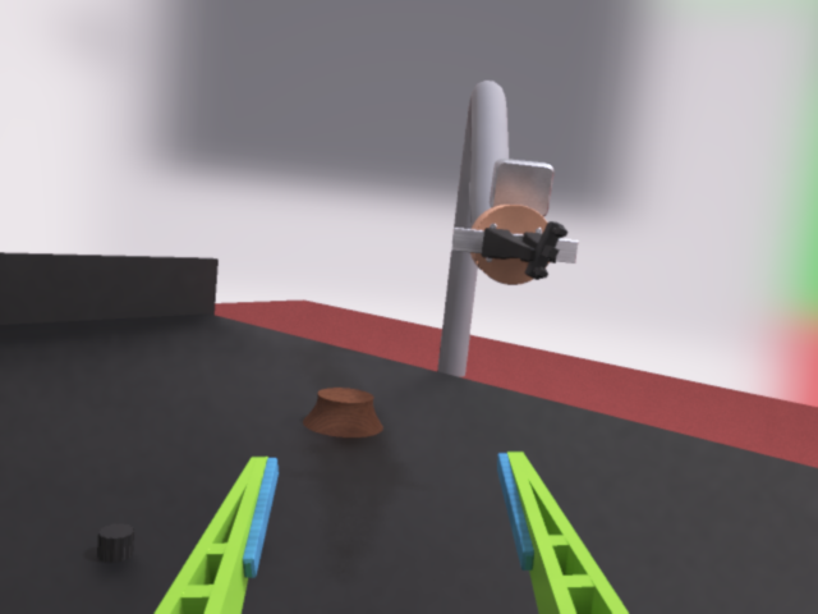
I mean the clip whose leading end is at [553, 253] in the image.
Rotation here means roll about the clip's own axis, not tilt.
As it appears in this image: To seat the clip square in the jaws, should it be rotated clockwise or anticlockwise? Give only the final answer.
Anticlockwise
